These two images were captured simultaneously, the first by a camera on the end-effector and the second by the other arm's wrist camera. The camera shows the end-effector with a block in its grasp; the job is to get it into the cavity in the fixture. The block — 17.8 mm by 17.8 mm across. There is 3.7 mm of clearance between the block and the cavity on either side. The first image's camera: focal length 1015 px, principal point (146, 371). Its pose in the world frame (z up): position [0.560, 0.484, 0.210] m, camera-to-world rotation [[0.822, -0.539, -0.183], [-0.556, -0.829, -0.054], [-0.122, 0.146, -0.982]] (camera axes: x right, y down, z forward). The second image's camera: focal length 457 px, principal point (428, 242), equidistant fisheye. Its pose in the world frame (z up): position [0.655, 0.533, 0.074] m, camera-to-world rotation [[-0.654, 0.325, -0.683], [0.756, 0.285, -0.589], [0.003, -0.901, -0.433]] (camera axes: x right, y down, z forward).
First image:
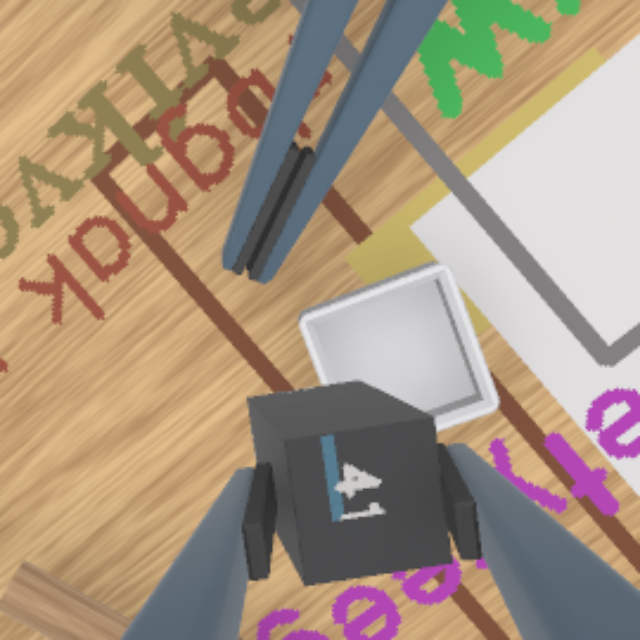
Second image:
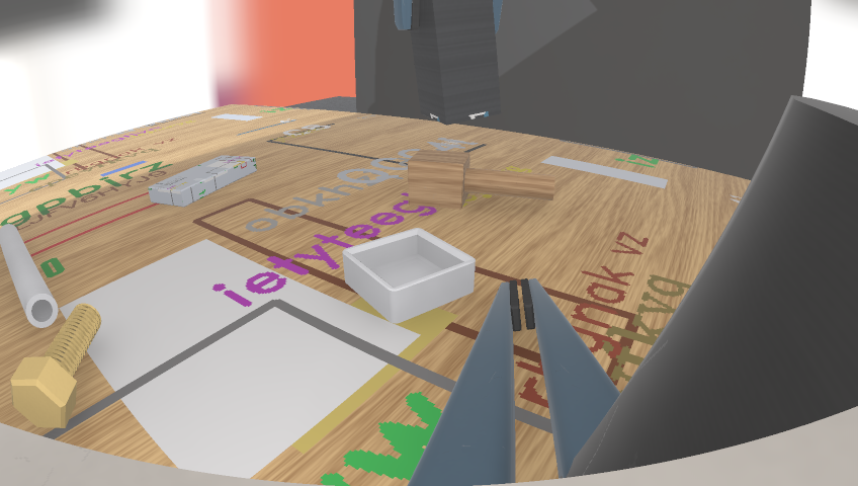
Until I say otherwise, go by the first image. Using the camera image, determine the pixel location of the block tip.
(310, 444)
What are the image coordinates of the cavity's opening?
(399, 363)
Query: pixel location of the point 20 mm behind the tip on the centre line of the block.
(335, 469)
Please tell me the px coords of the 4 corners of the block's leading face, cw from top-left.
(246, 397), (359, 379), (374, 490), (262, 507)
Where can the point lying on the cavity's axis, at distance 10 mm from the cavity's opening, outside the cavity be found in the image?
(405, 370)
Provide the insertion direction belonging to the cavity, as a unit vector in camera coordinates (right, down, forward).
[0.12, -0.15, 0.98]
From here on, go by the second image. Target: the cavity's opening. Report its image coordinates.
(407, 254)
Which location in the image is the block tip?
(459, 113)
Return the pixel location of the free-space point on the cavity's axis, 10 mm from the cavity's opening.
(406, 224)
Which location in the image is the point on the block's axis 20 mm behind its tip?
(453, 47)
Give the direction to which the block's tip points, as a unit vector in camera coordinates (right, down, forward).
[0.11, 0.86, 0.50]
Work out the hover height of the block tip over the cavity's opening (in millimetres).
40.9
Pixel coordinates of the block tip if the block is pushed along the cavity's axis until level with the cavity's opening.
(456, 238)
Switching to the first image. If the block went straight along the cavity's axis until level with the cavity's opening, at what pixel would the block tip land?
(303, 398)
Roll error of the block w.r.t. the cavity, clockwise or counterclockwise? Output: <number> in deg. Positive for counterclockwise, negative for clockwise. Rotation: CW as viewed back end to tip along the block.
-13
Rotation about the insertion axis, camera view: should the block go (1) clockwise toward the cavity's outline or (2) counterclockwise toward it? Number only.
2
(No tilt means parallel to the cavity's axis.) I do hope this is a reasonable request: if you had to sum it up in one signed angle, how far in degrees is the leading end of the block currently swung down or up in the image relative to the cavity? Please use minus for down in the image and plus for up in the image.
-3°
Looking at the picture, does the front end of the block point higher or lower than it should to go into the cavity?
lower
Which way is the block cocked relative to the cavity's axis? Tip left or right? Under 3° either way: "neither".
left
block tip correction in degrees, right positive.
8
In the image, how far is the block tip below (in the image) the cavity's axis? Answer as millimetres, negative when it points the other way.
7.4
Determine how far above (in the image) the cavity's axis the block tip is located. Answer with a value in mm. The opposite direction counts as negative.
-7.4
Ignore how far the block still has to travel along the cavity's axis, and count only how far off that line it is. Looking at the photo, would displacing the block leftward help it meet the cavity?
No
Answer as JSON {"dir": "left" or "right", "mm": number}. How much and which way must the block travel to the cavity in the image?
{"dir": "right", "mm": 18.2}
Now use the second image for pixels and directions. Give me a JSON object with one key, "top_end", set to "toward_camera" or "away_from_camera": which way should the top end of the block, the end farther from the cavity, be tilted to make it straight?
{"top_end": "away_from_camera"}
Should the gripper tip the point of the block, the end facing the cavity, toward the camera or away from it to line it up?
Toward the camera
